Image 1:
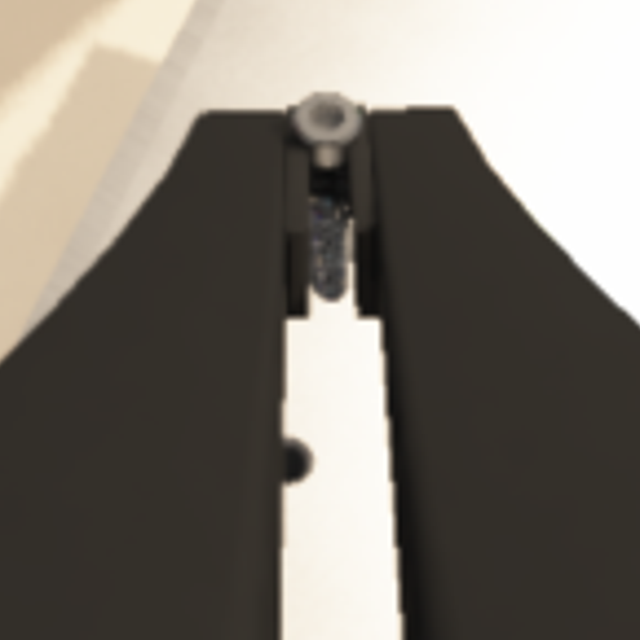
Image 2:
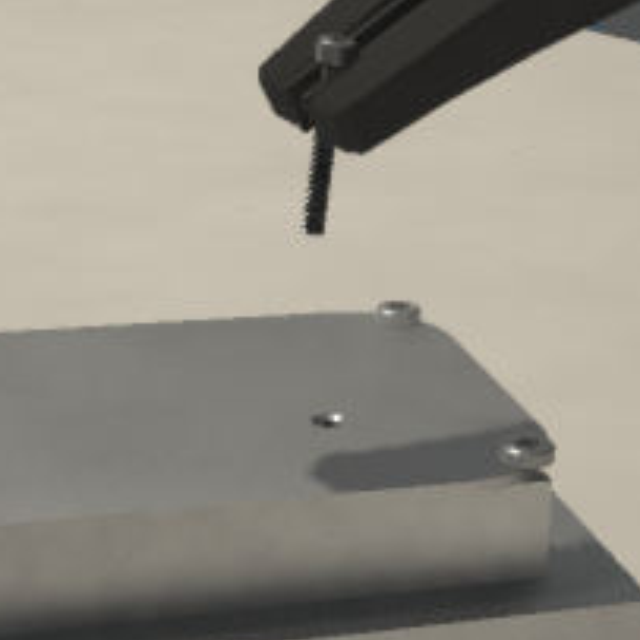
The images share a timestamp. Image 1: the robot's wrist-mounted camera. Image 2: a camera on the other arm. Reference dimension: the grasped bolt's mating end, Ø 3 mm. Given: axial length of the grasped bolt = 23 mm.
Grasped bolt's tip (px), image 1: (331, 286)
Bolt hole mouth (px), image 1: (287, 460)
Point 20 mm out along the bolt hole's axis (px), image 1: (305, 329)
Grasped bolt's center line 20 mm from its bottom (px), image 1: (327, 142)
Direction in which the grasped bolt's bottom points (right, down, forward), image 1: [0.04, 0.68, 0.73]
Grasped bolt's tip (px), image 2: (312, 232)
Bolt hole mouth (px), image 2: (327, 420)
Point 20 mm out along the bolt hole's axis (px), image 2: (328, 266)
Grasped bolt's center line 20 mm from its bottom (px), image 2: (334, 67)
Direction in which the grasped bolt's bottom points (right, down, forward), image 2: [-0.16, 0.89, 0.43]
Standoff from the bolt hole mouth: 23.9 mm
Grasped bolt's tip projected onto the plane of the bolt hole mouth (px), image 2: (311, 418)
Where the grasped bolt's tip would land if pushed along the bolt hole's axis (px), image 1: (307, 447)
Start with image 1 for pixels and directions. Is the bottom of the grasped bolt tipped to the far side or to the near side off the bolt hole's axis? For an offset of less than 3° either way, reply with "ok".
Far side
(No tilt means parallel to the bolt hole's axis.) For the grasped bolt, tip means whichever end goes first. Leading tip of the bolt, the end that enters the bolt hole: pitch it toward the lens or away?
Toward the lens
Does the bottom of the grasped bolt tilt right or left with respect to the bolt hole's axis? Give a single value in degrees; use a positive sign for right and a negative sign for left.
5
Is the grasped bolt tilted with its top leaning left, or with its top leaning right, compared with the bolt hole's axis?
Left
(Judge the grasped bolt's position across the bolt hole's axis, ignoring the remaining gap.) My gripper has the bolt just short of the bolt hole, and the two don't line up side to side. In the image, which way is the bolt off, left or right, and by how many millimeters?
Right, 1.5 mm
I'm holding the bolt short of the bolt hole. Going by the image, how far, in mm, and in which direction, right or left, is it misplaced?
1.5 mm, right
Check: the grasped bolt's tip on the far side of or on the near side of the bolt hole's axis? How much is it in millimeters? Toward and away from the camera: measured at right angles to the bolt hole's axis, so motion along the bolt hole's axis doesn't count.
Far side, 1.5 mm
